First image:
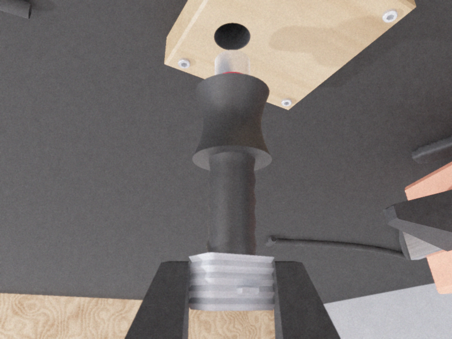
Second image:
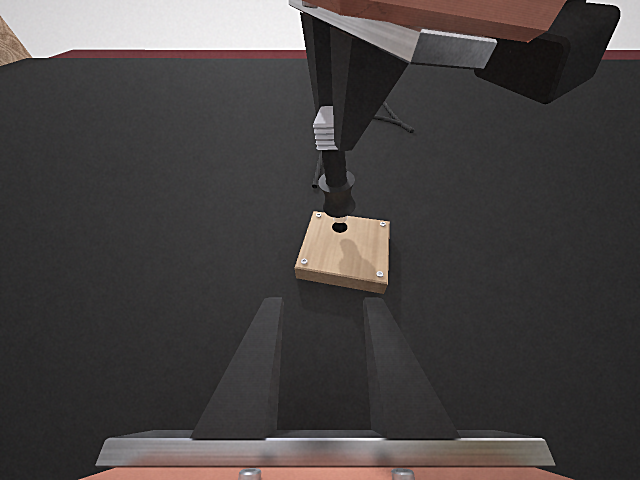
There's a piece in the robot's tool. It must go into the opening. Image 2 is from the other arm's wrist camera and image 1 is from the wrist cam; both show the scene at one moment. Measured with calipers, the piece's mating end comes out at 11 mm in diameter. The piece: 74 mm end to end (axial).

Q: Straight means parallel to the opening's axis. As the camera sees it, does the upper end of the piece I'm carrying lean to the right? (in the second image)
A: No
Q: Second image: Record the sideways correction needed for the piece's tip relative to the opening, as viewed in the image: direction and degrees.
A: Left, 7°
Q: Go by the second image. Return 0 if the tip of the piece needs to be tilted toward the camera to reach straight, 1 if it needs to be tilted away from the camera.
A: 0
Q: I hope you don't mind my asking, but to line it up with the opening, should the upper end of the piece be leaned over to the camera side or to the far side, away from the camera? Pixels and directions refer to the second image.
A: Far side
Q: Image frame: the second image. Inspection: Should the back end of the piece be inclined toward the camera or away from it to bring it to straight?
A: The back end should be inclined 3° away from the camera.
